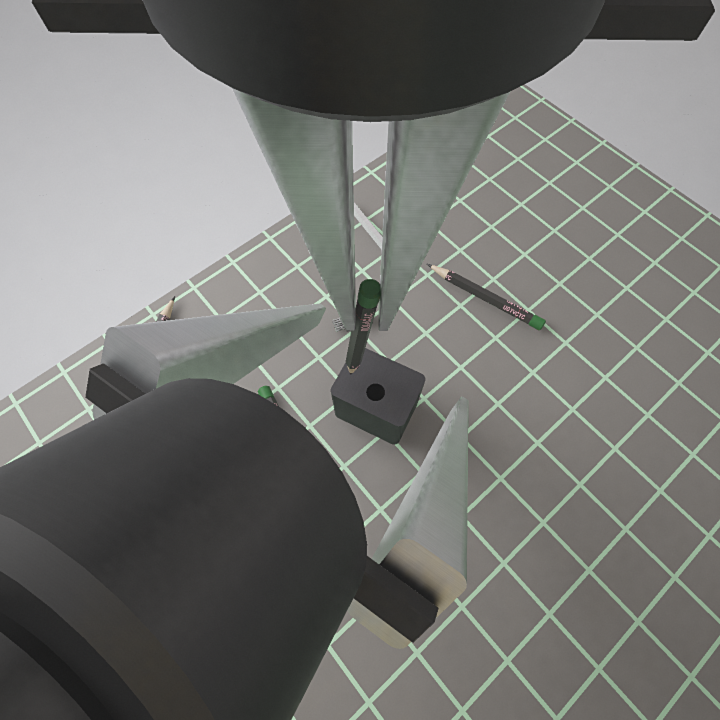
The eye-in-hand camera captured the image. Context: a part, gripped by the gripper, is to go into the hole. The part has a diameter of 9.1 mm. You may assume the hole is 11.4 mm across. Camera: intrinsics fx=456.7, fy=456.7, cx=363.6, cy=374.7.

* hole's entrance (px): (375, 392)
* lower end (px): (350, 373)
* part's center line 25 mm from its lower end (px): (354, 358)
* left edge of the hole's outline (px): (366, 392)
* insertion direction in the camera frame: [0.00, 0.38, 0.93]
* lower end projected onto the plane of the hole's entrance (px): (350, 377)
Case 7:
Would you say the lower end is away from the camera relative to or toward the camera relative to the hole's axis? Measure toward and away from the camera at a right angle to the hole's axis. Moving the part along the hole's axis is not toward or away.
away
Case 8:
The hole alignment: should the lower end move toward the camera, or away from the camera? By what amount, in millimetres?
9.7 mm toward
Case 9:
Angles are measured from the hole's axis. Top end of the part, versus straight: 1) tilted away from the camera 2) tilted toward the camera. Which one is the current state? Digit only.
2
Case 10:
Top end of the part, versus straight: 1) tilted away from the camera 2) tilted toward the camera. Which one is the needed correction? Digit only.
1
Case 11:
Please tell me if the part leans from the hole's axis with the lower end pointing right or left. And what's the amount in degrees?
6° left
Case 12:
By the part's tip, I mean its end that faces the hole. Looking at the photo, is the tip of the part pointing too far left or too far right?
It's pointing too far left.
